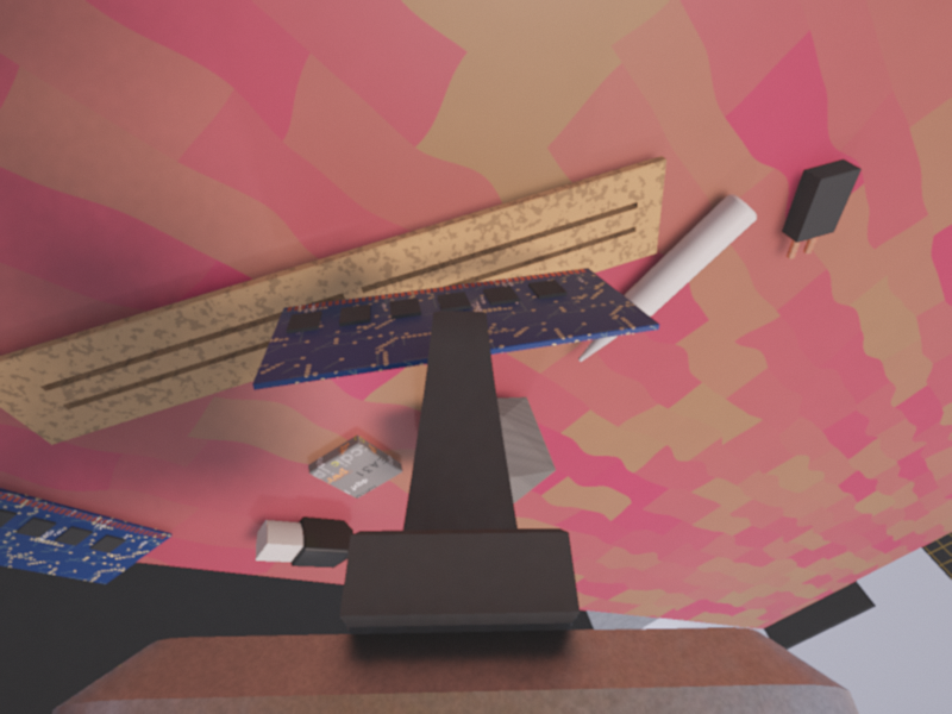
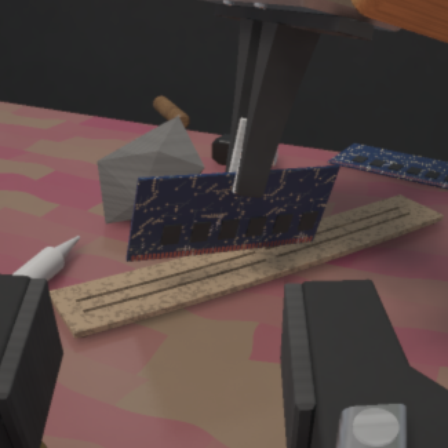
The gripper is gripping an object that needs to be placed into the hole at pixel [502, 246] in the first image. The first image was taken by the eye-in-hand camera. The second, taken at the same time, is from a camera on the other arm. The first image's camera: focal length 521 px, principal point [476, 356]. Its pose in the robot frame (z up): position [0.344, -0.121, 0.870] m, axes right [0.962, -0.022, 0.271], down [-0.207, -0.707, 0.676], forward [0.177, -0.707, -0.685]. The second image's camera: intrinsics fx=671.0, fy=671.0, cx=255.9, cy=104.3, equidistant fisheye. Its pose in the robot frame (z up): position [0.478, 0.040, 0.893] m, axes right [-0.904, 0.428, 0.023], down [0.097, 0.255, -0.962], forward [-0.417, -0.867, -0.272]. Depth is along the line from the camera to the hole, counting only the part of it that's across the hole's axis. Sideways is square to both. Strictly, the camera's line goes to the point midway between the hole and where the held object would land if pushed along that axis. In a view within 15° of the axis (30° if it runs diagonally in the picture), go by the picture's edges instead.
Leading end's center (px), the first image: [441, 288]
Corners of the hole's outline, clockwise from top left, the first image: [365, 285], [633, 203], [632, 209], [368, 291]
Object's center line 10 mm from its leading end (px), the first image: [445, 299]
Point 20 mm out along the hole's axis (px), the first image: [522, 281]
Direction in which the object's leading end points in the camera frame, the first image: [-0.18, -0.44, 0.88]
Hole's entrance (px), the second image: [180, 285]
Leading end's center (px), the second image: [224, 251]
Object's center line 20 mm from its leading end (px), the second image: [232, 220]
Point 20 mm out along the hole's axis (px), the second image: [179, 247]
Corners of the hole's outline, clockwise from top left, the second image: [85, 309], [262, 259], [265, 261], [87, 311]
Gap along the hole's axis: 12 mm
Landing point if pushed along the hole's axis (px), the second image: [224, 272]
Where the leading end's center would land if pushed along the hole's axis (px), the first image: [433, 268]
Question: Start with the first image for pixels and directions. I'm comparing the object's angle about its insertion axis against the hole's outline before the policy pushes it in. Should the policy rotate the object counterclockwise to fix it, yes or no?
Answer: Yes.
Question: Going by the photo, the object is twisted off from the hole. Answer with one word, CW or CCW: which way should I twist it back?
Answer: CCW
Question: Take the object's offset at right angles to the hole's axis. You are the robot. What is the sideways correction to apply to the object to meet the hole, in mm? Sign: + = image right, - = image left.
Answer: +24 mm
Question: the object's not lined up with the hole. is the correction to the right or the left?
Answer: to the right
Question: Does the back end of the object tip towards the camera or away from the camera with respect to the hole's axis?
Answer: Towards
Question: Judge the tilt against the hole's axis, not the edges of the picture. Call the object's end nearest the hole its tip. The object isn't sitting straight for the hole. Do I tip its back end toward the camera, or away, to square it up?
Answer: Away
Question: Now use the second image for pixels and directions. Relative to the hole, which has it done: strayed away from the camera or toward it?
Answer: away
